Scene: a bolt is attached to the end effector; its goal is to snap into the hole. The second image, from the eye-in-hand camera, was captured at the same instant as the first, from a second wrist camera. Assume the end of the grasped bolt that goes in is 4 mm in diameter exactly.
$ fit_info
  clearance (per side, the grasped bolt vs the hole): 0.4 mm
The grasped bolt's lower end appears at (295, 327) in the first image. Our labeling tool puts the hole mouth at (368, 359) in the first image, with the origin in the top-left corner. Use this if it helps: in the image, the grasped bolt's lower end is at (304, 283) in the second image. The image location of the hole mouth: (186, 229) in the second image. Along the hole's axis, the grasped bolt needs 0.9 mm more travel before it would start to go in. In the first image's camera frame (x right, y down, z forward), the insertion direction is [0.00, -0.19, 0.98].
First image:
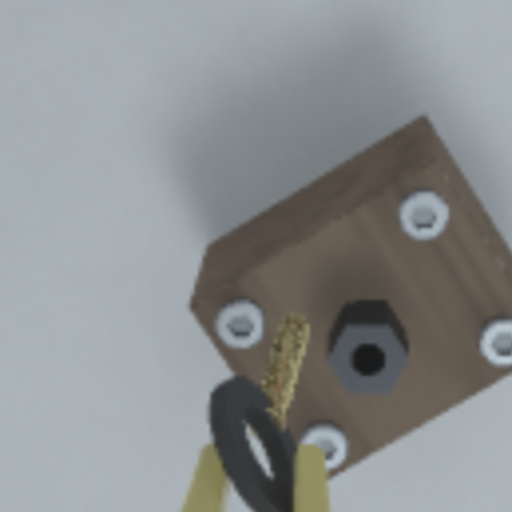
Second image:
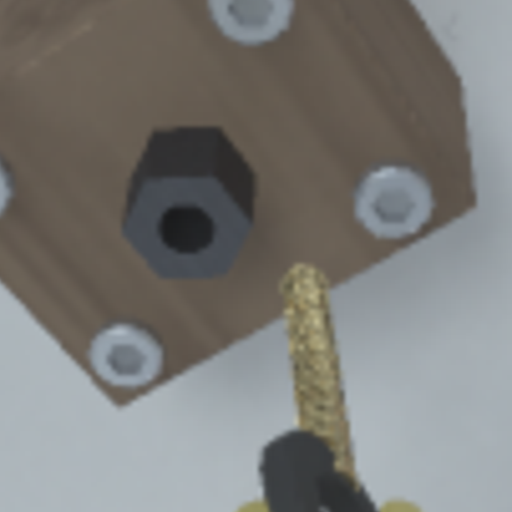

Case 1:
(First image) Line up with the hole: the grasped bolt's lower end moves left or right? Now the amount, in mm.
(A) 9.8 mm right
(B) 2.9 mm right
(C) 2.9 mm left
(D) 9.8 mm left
A

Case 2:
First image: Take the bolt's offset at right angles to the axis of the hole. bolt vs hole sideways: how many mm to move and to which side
9.8 mm, right

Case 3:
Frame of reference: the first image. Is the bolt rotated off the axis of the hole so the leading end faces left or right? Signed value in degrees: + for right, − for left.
5

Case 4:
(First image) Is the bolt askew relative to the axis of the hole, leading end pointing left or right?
right

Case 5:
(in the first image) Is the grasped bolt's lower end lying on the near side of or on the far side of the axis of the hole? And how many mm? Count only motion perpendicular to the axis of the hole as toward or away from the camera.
4.8 mm to the near side

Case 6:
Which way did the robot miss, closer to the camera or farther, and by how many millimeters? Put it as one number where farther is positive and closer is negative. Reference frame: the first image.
-4.8 mm
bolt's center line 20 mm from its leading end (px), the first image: (274, 395)
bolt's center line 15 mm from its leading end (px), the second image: (318, 386)
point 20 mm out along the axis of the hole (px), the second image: (170, 368)
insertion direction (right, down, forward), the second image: [0.00, -0.68, 0.73]
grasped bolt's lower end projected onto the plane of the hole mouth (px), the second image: (304, 277)
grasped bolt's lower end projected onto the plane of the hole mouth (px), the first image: (295, 324)
